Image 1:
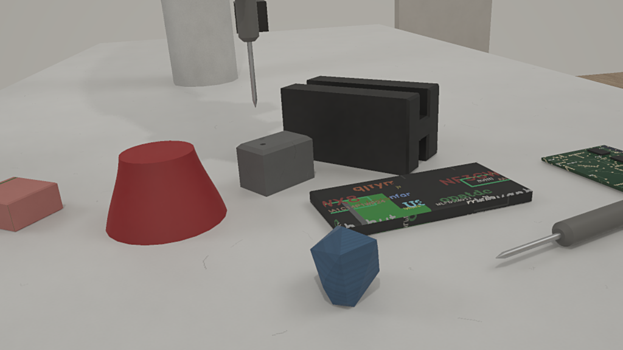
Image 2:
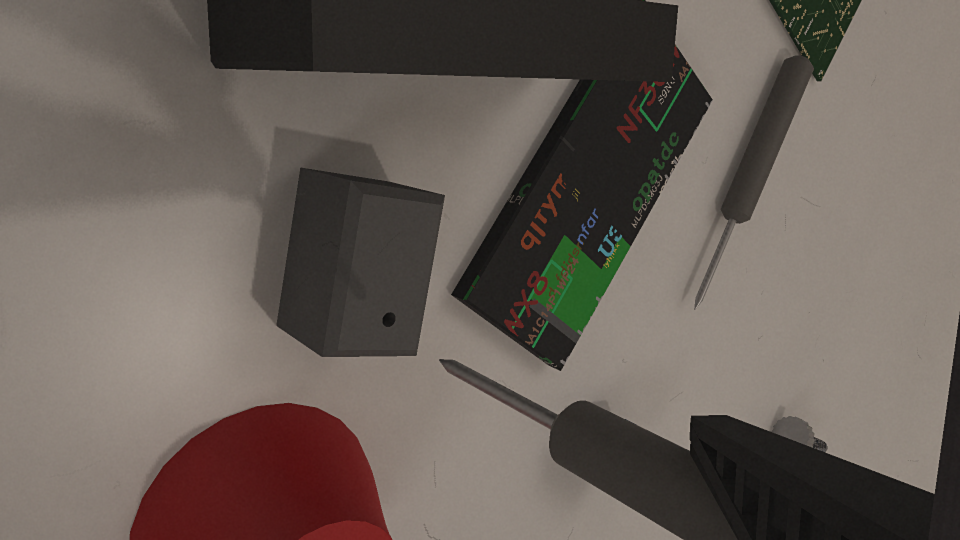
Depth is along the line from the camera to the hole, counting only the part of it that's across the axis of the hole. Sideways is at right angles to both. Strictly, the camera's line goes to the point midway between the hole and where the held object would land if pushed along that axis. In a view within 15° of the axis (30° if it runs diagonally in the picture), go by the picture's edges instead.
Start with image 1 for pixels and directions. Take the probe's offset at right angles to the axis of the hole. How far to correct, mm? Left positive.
-2 mm

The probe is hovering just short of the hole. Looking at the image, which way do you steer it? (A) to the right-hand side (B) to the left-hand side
A

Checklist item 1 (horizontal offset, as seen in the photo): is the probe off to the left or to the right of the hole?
Left

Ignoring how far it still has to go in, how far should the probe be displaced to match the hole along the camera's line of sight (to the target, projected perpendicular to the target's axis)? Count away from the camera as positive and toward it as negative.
+1 mm
